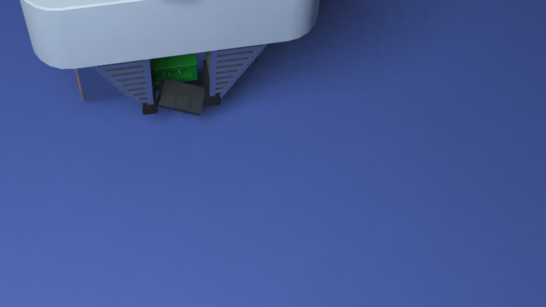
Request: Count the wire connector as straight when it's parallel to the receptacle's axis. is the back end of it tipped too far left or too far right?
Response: left

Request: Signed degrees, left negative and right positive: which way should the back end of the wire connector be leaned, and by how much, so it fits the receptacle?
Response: +21°

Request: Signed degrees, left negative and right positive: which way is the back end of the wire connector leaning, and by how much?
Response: -21°

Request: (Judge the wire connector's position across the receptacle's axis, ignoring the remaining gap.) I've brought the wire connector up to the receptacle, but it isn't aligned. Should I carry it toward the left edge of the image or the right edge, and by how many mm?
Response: The left edge, 6.9 mm

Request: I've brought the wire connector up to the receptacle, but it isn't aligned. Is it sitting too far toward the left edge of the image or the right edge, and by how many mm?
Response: The right edge, 6.9 mm

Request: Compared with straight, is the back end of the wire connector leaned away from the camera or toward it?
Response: Away from the camera

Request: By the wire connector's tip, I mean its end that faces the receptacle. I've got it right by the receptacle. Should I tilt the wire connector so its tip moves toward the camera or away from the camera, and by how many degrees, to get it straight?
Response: Tip away from the camera, 24°
